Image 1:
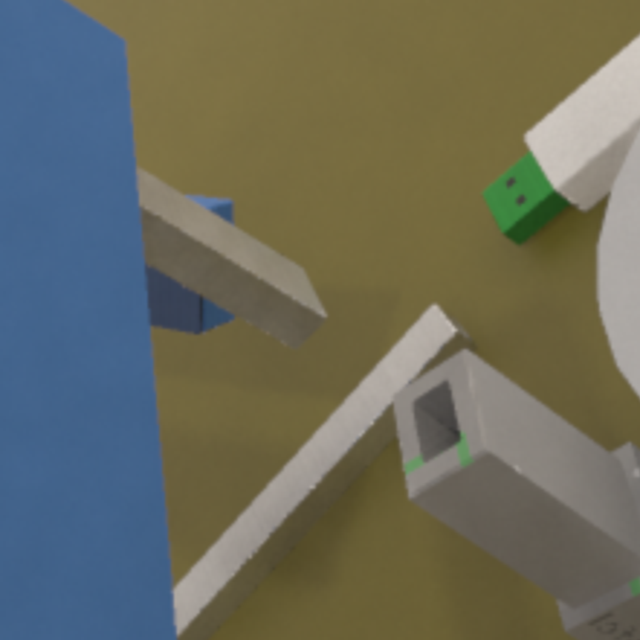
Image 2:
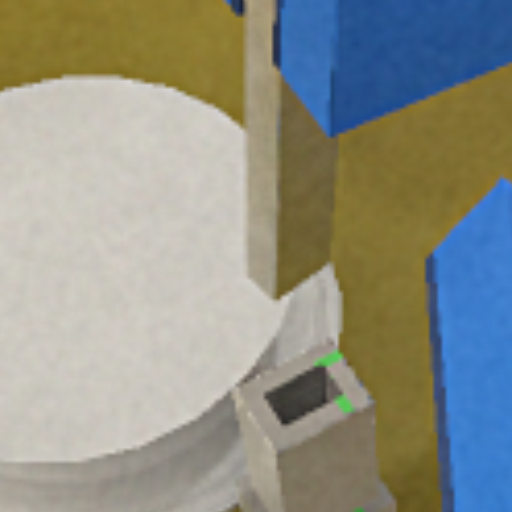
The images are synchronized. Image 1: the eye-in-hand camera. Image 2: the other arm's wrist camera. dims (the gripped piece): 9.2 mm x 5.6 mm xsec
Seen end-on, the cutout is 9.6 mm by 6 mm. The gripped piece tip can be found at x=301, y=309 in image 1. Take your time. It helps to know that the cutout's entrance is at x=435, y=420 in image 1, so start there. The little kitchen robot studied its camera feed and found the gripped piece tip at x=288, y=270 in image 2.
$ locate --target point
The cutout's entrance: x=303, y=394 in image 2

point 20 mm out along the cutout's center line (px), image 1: x=319, y=339
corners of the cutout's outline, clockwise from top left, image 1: x=411, y=401, x=448, y=378, x=462, y=441, x=423, y=464
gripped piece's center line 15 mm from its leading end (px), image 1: x=205, y=252
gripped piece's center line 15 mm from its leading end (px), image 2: x=290, y=188
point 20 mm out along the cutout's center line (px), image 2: x=294, y=314
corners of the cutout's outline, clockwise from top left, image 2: x=262, y=394, x=322, y=362, x=344, y=394, x=283, y=427
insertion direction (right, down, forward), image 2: [0.03, 0.47, 0.88]
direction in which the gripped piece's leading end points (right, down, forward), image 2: [-0.06, 0.51, 0.86]
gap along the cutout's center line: 25.7 mm
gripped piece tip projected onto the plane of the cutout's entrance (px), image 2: x=300, y=377
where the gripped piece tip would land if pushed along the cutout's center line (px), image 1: x=453, y=417
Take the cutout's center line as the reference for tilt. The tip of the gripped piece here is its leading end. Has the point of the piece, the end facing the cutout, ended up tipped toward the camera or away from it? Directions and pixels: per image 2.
Toward the camera
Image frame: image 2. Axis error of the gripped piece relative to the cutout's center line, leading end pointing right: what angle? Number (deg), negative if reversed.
-5
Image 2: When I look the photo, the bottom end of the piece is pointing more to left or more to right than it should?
left
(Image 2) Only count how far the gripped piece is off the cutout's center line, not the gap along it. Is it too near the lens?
No
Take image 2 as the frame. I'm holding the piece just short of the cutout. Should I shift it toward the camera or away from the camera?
I should shift it toward the camera.
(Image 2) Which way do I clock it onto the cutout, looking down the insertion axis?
Clockwise
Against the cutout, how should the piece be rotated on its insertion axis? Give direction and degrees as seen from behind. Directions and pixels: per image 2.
Clockwise 13°
